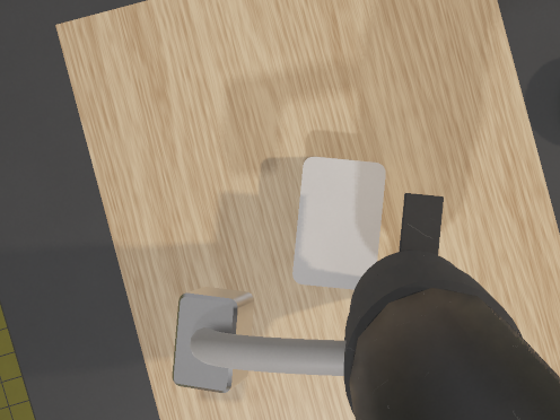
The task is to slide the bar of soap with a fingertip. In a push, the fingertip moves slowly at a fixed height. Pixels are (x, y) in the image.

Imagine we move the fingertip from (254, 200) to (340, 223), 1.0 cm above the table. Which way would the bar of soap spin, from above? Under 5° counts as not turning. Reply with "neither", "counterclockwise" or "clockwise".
neither
